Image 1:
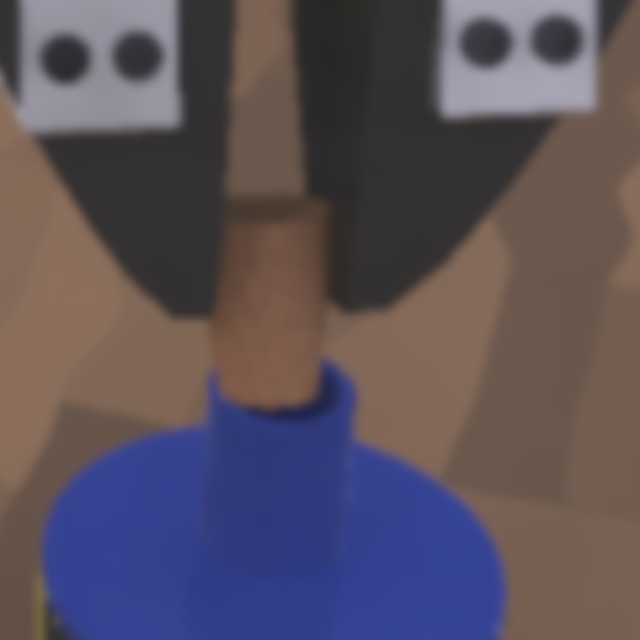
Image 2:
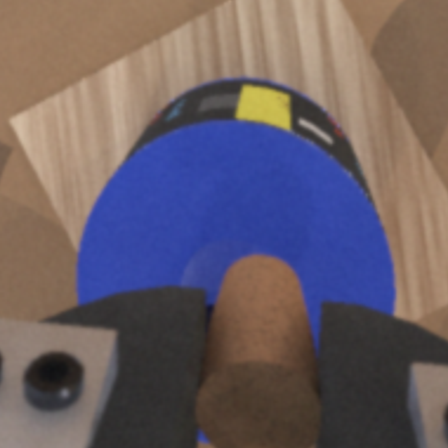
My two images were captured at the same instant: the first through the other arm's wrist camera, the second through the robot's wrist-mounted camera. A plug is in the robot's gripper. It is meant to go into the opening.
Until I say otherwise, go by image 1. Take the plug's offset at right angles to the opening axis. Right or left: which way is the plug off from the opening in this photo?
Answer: It's off to the left.

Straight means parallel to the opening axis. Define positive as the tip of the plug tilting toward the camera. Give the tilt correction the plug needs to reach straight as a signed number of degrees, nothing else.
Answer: -16

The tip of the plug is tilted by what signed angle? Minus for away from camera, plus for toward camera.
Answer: +16°

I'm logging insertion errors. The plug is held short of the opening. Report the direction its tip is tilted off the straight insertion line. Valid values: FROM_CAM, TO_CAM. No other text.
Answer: TO_CAM

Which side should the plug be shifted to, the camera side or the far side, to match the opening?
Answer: The far side, 15.6 mm.

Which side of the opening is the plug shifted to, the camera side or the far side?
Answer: The camera side, 15.6 mm.

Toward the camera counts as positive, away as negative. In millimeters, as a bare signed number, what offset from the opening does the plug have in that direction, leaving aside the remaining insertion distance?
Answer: 15.6

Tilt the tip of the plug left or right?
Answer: Left

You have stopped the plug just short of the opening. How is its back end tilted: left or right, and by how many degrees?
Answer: Left, 5°

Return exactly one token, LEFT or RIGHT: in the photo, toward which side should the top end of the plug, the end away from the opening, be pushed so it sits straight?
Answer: RIGHT
